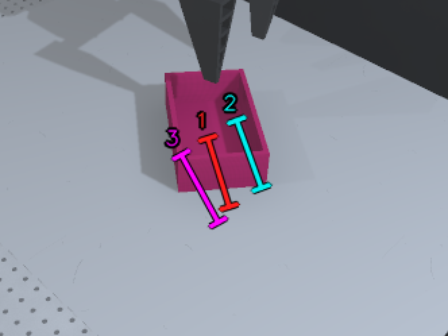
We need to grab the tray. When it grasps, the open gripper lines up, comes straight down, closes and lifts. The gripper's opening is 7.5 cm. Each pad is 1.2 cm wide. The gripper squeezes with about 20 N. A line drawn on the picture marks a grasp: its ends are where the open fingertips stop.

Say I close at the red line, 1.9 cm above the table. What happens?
It's held firmly, and lifts cleanly.
